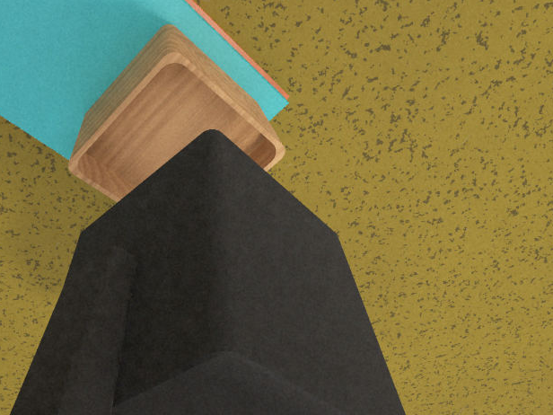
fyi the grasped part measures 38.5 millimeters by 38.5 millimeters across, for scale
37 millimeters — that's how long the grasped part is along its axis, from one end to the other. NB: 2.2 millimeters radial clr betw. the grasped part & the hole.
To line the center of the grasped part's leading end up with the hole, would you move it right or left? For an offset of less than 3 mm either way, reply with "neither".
Left
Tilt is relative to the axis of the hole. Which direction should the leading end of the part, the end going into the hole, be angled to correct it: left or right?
left
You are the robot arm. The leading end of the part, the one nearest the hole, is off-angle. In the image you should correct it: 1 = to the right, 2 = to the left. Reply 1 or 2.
2
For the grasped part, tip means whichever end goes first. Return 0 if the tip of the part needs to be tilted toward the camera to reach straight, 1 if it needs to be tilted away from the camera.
1
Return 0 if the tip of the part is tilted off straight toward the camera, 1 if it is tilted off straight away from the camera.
0
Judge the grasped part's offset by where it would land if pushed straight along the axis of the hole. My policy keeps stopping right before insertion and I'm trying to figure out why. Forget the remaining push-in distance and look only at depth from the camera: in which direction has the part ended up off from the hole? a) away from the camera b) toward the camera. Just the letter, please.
b
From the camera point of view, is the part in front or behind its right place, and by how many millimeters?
In front, 2.9 mm
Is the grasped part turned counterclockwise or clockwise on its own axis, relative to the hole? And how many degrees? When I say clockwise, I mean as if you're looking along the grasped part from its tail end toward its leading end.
1.3° clockwise
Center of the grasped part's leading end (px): (208, 236)
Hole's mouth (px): (178, 159)
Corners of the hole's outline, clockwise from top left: (173, 55), (282, 151), (183, 239), (71, 167)
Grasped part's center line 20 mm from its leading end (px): (211, 330)
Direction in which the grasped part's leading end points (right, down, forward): [0.00, -0.57, 0.82]
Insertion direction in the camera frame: [-0.10, -0.49, 0.87]
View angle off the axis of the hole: 31.4°
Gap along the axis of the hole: 36.3 mm
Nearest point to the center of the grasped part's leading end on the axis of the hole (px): (189, 250)
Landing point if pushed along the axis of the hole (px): (192, 148)
